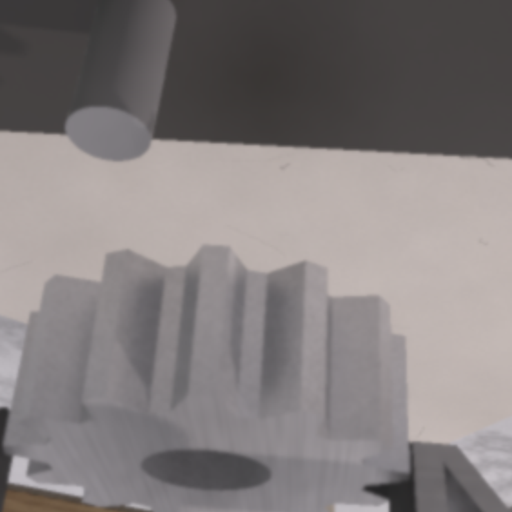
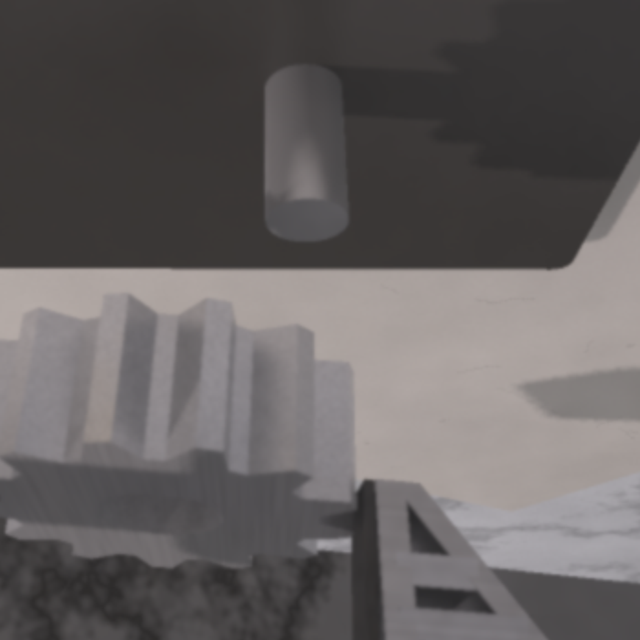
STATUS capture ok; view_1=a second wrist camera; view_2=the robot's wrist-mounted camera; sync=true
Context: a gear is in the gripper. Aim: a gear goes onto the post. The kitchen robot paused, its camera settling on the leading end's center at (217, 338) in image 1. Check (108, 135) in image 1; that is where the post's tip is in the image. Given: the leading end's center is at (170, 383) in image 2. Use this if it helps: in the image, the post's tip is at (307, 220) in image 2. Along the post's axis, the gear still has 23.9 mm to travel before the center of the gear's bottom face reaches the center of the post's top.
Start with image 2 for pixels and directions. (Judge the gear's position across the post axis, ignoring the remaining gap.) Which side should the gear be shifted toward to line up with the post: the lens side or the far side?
the far side

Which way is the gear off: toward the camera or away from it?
Toward the camera, 4 mm.

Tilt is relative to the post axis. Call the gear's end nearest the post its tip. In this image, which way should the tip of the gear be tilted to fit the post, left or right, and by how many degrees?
Left, 2 degrees

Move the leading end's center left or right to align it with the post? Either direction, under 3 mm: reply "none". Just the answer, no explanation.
Right

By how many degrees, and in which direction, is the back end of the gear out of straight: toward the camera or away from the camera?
2°, toward the camera

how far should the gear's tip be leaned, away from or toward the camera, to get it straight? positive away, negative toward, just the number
-2°
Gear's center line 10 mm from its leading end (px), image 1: (210, 426)
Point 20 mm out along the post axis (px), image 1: (75, 276)
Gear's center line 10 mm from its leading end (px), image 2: (162, 471)
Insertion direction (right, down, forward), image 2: [0.02, -0.86, 0.51]
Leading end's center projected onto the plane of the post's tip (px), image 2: (179, 201)
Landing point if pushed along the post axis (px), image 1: (240, 164)
